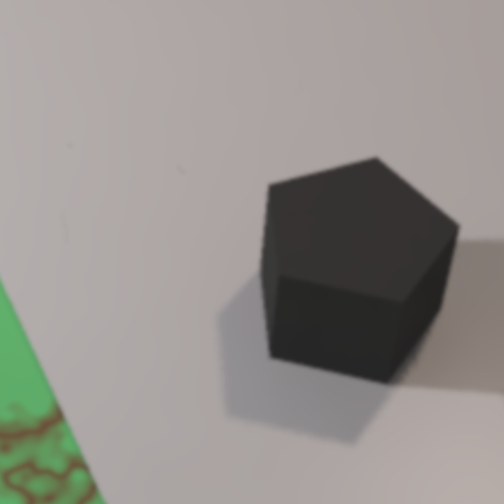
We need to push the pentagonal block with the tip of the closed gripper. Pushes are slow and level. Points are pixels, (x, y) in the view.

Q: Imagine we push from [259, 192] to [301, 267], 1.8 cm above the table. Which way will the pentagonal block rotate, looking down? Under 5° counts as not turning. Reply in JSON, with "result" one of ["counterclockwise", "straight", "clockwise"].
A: {"result": "counterclockwise"}
